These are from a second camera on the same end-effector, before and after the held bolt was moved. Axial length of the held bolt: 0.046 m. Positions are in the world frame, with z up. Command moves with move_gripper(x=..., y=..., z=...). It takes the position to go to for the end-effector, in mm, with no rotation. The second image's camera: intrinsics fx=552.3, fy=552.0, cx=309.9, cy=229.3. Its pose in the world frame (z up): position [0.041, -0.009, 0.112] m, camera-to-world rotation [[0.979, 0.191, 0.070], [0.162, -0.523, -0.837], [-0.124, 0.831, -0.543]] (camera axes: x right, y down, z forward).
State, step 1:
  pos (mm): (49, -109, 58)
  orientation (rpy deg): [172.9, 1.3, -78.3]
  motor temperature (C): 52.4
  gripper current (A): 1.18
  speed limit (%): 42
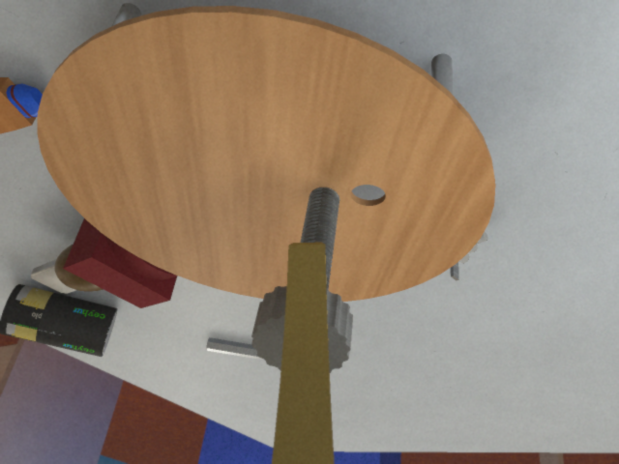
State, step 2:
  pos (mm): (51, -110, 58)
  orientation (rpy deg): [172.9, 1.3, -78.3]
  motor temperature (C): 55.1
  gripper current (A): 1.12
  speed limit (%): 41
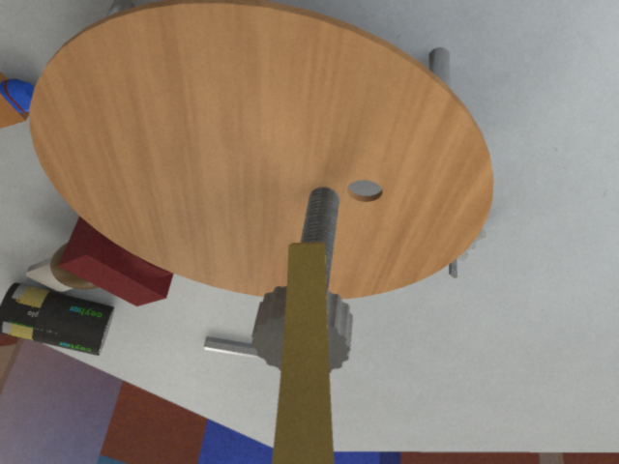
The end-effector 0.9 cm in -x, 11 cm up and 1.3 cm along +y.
move_gripper(x=42, y=-97, z=168)
